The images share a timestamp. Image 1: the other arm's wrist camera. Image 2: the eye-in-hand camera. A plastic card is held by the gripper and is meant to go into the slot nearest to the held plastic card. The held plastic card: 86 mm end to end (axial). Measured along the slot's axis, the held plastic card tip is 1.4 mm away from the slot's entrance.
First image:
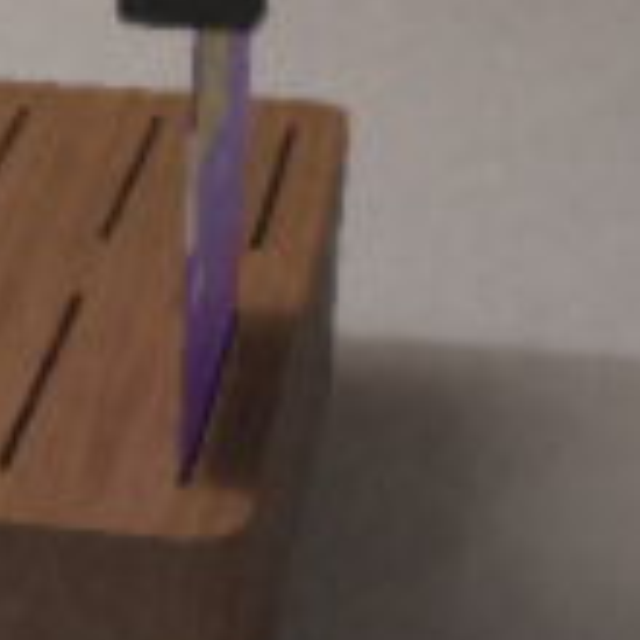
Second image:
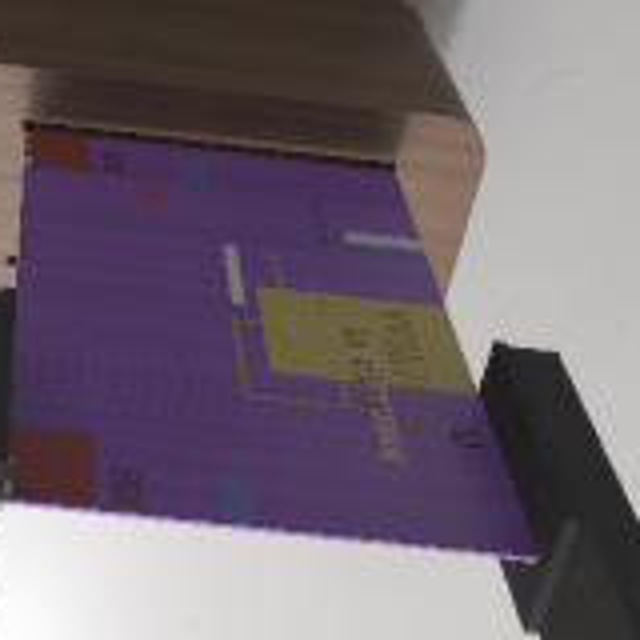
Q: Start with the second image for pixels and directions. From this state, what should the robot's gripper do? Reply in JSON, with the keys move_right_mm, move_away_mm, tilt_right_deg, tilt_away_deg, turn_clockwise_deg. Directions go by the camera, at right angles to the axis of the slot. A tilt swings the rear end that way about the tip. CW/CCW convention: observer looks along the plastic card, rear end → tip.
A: {"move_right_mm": 0.0, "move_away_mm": -0.3, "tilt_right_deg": 0, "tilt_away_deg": 0, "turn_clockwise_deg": 0}
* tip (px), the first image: (209, 381)
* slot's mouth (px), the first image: (211, 390)
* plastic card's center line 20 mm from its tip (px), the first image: (216, 236)
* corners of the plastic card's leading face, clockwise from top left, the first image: (230, 304), (237, 304), (185, 469), (178, 468)
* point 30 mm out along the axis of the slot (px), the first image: (221, 171)
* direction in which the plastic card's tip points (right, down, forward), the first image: [0.00, 0.85, 0.53]
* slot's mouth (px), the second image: (209, 147)
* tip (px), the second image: (211, 152)
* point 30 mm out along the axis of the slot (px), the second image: (227, 247)
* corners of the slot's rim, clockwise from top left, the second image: (26, 120), (393, 162), (390, 173), (25, 131)
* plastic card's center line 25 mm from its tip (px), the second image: (224, 235)
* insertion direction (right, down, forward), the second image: [0.02, -0.53, 0.85]
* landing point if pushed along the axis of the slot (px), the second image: (210, 148)
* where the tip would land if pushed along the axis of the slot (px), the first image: (209, 390)
